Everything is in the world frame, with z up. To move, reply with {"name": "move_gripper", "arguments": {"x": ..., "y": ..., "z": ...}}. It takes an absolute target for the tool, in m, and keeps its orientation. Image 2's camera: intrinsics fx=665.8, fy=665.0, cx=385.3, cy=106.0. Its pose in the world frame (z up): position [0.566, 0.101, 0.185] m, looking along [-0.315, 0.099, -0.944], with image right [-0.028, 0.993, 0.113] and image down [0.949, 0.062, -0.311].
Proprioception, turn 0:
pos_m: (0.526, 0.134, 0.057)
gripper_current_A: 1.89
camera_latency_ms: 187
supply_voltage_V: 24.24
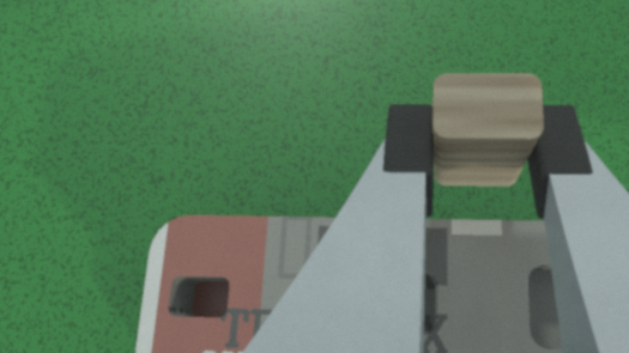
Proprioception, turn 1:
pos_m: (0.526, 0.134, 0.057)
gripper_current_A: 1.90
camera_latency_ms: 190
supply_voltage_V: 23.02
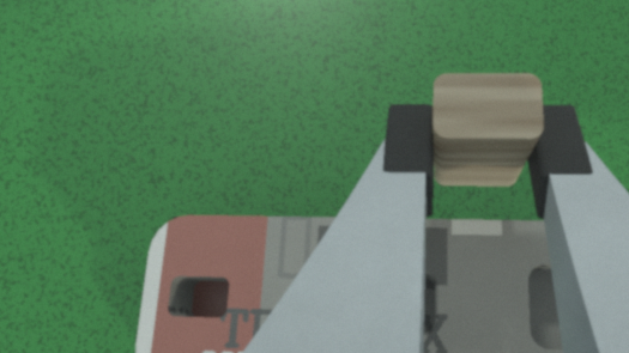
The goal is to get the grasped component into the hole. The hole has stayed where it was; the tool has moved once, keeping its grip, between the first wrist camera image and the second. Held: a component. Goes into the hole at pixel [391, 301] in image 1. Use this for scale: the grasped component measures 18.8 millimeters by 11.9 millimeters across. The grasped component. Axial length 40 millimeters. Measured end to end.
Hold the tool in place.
{"name": "move_gripper", "arguments": {"x": 0.526, "y": 0.134, "z": 0.057}}
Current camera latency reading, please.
190 ms
